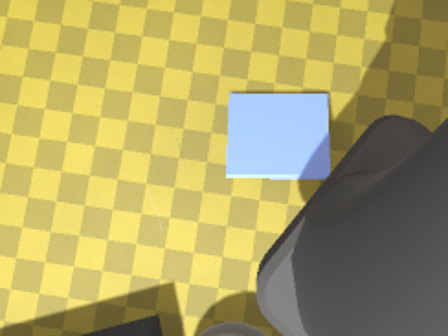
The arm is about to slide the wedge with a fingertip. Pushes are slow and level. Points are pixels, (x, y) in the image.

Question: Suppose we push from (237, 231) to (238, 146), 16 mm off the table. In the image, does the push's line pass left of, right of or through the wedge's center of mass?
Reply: Left of it

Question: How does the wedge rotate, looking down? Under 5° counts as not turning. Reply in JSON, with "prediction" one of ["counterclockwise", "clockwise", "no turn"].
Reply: {"prediction": "clockwise"}
